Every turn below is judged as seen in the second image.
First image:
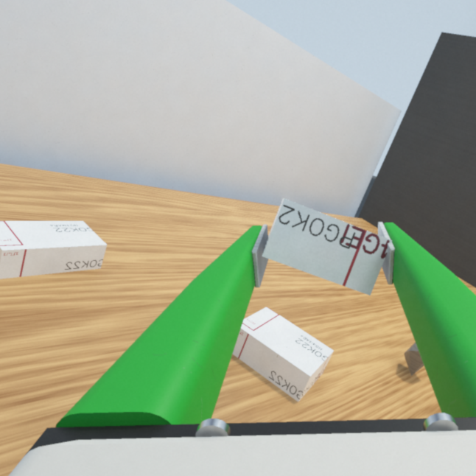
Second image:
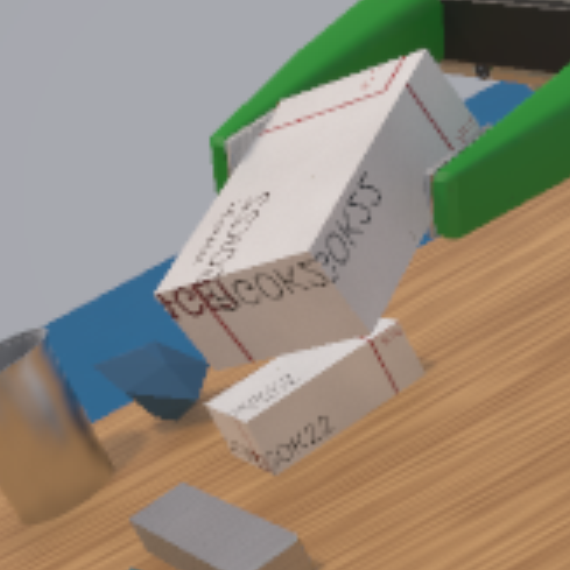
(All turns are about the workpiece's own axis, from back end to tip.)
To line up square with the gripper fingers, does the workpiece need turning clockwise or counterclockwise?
clockwise
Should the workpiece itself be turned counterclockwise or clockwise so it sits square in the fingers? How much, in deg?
23° clockwise
